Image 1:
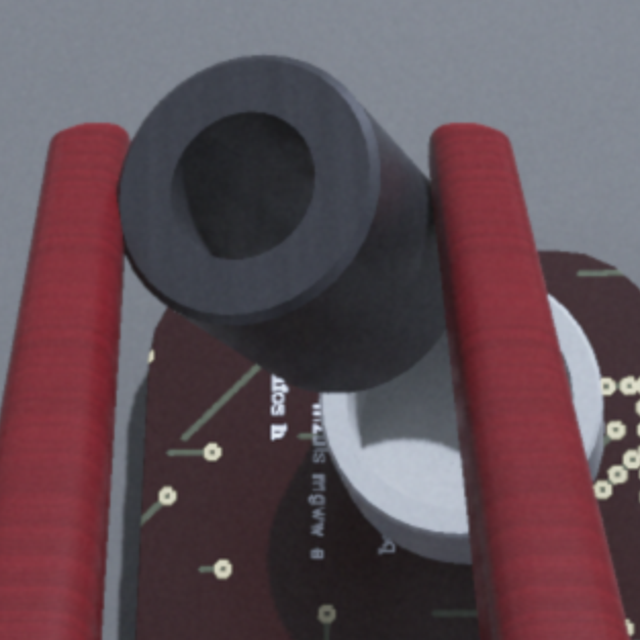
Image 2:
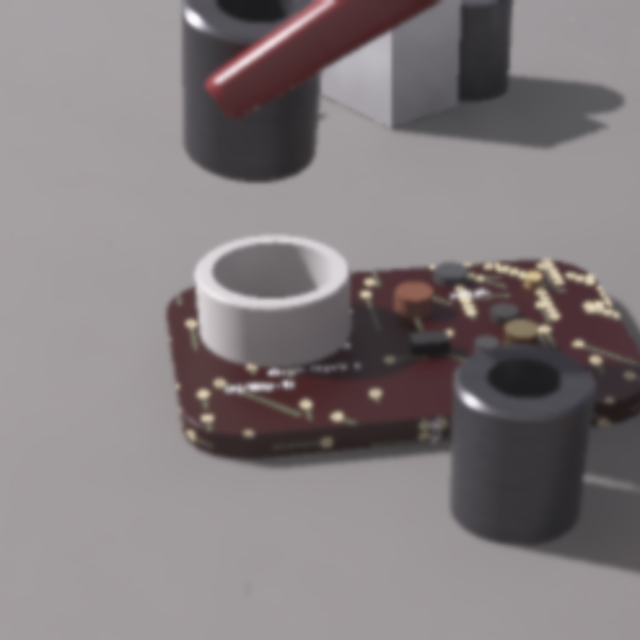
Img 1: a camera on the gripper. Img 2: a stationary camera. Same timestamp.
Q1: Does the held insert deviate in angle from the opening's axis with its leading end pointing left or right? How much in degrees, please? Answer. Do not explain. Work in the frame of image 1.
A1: Right, 12°

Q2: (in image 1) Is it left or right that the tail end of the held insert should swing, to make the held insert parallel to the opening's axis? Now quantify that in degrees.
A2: Right, 12°

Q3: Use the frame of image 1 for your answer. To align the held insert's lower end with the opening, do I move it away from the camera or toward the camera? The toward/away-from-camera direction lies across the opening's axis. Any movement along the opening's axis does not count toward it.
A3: Toward

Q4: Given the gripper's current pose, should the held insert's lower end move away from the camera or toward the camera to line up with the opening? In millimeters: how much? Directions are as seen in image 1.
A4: Toward, 5.9 mm

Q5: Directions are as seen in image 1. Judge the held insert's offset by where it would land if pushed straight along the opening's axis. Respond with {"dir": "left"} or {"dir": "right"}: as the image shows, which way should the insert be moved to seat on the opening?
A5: {"dir": "right"}

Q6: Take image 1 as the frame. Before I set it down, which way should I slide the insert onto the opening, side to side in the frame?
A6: Right
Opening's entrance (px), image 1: [458, 397]
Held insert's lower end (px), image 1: [343, 271]
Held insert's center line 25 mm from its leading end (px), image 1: [242, 185]
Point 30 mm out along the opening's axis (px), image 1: [432, 299]
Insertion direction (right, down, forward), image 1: [0.18, 0.37, 0.91]
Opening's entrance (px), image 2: [273, 269]
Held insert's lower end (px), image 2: [249, 143]
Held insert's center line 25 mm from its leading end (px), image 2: [254, 4]
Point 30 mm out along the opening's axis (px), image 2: [265, 111]
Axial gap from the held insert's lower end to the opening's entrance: 27.9 mm
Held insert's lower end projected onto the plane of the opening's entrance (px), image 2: [258, 292]
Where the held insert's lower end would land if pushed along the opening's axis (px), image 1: [378, 364]

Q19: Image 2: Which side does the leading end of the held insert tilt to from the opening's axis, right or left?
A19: Left

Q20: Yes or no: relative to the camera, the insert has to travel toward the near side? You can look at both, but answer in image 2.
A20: No

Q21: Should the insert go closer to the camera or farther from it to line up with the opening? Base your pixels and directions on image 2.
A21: Farther
